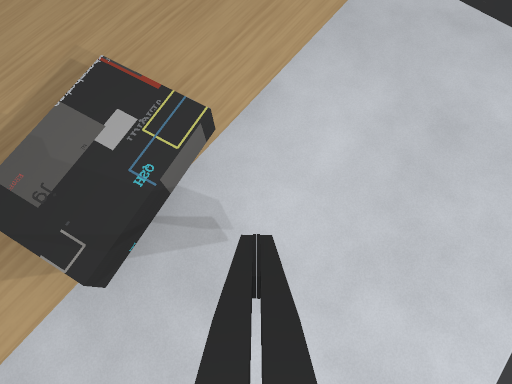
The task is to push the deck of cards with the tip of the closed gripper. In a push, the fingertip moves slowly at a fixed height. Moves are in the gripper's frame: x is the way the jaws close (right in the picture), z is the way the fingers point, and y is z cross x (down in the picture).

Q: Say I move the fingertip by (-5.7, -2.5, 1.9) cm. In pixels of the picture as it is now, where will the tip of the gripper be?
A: (134, 175)

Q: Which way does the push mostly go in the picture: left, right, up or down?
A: left

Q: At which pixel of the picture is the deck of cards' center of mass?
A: (103, 163)

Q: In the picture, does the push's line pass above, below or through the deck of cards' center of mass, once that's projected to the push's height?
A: Through it

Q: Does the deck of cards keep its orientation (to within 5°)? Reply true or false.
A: true
